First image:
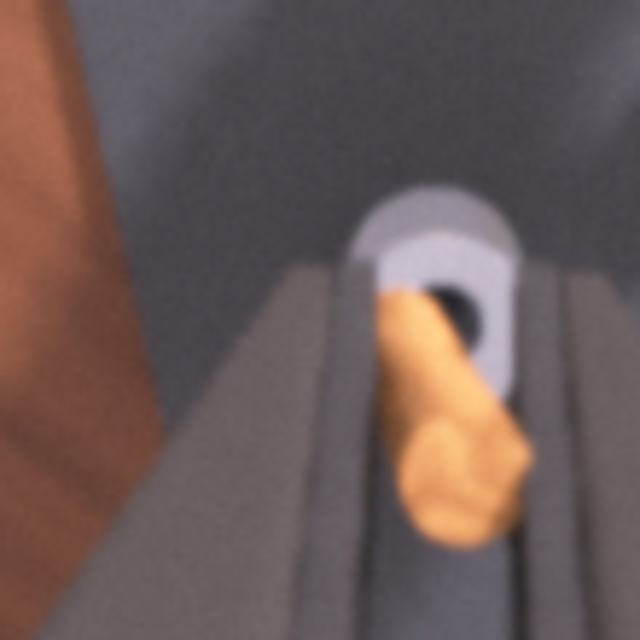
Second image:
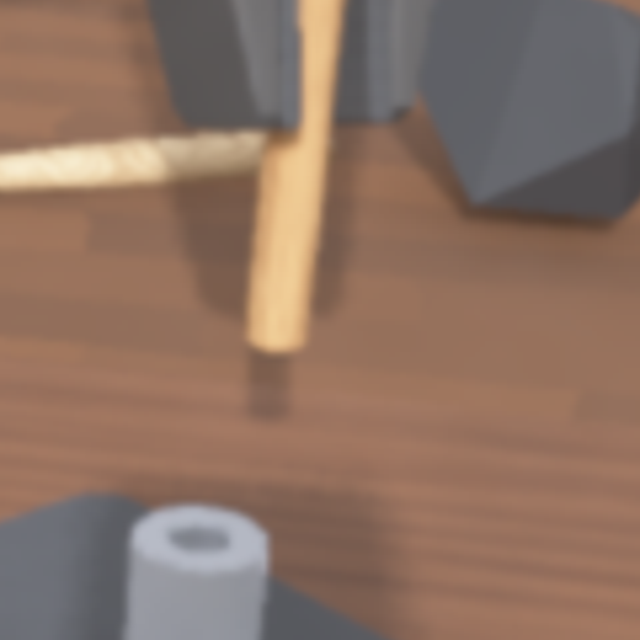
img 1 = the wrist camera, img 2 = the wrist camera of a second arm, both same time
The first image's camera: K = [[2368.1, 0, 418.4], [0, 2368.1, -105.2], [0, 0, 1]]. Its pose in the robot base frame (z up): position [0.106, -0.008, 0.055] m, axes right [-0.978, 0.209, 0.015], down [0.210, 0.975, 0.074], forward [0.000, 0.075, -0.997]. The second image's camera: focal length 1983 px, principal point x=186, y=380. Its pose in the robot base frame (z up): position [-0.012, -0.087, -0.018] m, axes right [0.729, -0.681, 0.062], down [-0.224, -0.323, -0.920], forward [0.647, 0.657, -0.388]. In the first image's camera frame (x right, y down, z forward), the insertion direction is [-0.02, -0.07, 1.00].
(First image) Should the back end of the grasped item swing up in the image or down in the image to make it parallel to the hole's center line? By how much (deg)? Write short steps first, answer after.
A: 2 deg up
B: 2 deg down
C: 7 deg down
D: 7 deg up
Leading end at x=397, y=335
30 mm back along its center line: x=442, y=427
If it were straight, that would be at x=401, y=499
The difference has a component of 70.9 px up in the image
At about 20.7 px/mm, that's 70.9 / 20.7 = 3.4 mm
Its back end leans asin(3.4 / 30) = 7° that way, so its leading end points down in the image
Answer: C
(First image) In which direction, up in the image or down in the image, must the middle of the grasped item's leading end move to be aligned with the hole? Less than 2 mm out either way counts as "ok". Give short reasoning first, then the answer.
Leading end at x=397, y=335, hole at x=440, y=329
Gap along the axis ≈ 22.8 mm
Pushed straight in, it lands at x=395, y=250
Its miss has a component of 78.6 px up in the image
Scale that way ≈ 14.14 px/mm
Offset = 78.6 / 14.14 = 5.6 mm
Answer: down
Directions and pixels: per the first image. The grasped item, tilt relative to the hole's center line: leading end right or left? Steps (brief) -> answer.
Leading end at x=397, y=335
30 mm back along its center line: x=442, y=427
If it were straight, that would be at x=401, y=499
The difference has a component of 40.6 px right
At about 21.13 px/mm, that's 40.6 / 21.13 = 1.9 mm
Its back end leans asin(1.9 / 30) = 4° that way, so its leading end points left
Answer: left
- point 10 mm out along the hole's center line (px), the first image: x=443, y=368
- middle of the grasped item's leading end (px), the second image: x=276, y=335
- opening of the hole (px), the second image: x=200, y=536
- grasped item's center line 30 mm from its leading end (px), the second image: x=307, y=25
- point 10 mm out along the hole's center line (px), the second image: x=206, y=443
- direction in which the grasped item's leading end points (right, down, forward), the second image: [-0.07, 0.86, 0.51]
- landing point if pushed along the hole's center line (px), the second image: x=257, y=554
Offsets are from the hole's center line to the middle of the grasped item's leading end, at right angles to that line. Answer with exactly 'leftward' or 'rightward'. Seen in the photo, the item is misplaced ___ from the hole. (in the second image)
rightward
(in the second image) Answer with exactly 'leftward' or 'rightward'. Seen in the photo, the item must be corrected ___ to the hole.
leftward
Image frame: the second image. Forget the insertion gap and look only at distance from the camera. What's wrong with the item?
Too close to the camera.
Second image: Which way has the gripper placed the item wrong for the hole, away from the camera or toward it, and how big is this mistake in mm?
Toward the camera, 2.9 mm.
